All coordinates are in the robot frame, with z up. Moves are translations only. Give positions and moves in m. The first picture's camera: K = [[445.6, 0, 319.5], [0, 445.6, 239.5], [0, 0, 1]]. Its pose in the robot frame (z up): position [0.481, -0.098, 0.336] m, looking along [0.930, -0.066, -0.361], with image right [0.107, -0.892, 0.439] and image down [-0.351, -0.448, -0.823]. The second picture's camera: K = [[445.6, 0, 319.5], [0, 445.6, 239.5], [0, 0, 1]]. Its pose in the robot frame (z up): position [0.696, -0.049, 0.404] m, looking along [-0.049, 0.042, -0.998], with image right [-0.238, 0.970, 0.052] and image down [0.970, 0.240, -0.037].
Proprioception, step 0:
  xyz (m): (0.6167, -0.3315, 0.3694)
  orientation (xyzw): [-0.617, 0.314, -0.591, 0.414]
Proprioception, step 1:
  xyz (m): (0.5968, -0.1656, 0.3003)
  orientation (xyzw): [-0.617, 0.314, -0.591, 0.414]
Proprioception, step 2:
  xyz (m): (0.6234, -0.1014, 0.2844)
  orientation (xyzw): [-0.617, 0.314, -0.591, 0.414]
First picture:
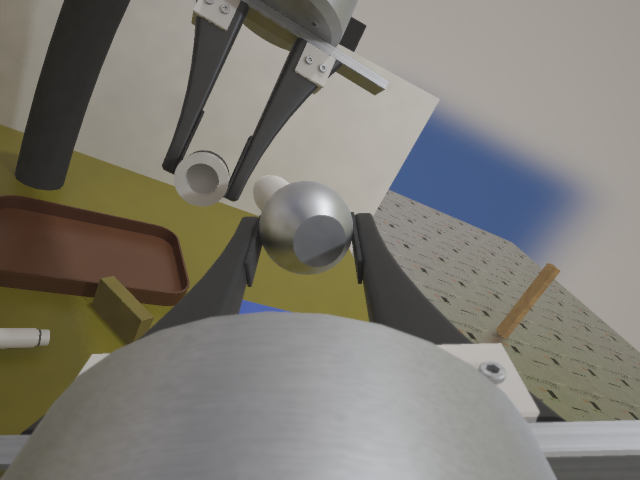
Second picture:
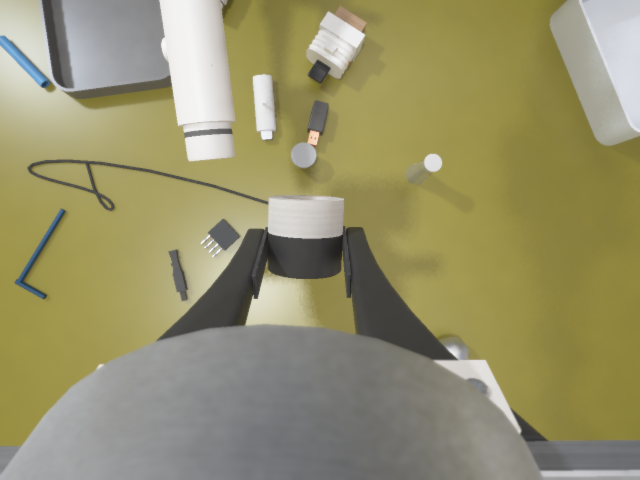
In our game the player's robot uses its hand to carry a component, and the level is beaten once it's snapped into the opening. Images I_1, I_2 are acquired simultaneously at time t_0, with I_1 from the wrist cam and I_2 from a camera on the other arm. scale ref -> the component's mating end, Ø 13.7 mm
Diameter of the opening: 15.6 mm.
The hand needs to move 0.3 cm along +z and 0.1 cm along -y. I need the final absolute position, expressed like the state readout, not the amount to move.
(0.6234, -0.1024, 0.2874)
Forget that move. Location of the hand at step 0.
(0.6167, -0.3315, 0.3694)
